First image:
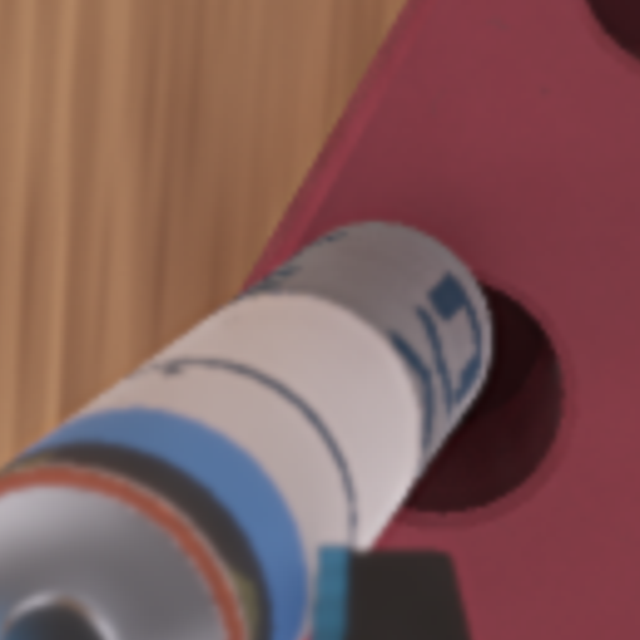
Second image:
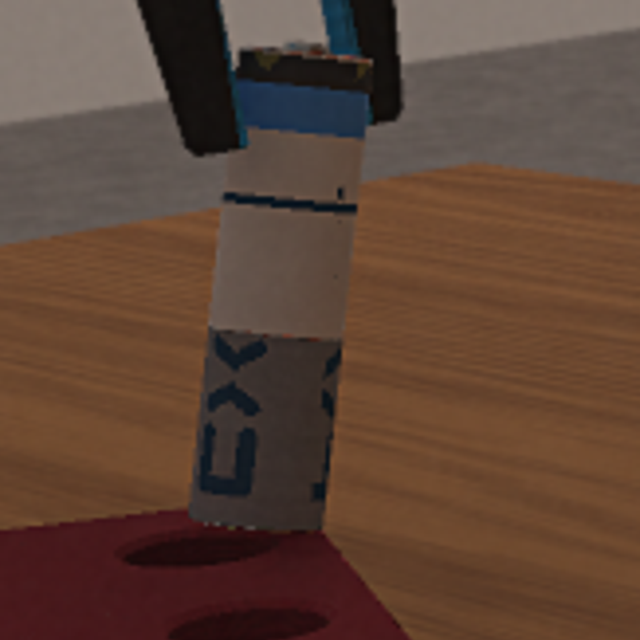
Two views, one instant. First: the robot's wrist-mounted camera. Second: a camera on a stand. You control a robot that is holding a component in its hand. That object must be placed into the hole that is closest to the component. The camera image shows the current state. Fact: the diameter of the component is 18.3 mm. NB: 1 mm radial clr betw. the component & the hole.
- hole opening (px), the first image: (442, 399)
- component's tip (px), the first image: (381, 331)
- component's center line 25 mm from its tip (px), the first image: (294, 419)
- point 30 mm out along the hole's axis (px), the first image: (448, 522)
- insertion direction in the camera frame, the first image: [0.00, -0.09, 1.00]
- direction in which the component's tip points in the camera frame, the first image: [0.22, -0.09, 0.97]
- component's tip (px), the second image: (255, 524)
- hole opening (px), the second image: (198, 546)
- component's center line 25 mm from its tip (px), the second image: (275, 342)
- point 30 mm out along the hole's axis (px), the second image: (182, 332)
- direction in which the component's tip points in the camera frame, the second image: [-0.10, 0.99, -0.03]
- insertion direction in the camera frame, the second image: [0.04, 0.99, 0.14]
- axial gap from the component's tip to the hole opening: 2.9 mm
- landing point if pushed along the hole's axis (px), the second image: (256, 545)
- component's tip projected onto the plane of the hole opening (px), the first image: (381, 323)

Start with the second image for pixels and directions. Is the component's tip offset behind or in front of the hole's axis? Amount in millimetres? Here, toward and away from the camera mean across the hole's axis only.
2.0 mm in front

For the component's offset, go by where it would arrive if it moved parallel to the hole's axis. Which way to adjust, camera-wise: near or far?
Far.

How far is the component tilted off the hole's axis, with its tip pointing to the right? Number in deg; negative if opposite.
-10

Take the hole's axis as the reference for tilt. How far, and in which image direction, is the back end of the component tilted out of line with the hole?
10° to the right

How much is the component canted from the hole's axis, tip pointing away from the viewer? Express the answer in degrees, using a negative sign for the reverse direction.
-8

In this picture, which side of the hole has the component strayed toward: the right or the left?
It has strayed toward the right.

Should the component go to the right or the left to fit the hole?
It should go to the left.

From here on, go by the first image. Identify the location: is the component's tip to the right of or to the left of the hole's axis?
left

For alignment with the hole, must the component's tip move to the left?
no

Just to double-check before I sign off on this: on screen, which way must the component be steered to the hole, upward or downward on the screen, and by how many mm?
Downward, 6.4 mm

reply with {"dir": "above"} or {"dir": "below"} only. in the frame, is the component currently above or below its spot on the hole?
{"dir": "above"}
